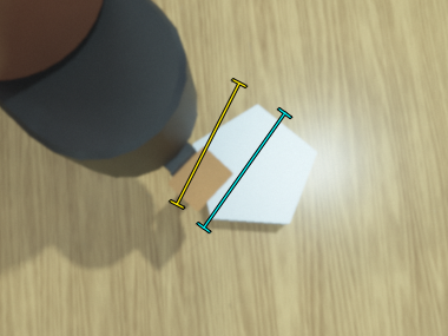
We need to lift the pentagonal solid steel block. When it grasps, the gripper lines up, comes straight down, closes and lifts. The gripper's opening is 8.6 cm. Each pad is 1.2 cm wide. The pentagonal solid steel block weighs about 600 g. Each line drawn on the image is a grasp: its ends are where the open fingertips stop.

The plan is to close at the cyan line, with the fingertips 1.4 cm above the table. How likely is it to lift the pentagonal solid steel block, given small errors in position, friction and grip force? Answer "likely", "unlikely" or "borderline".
likely
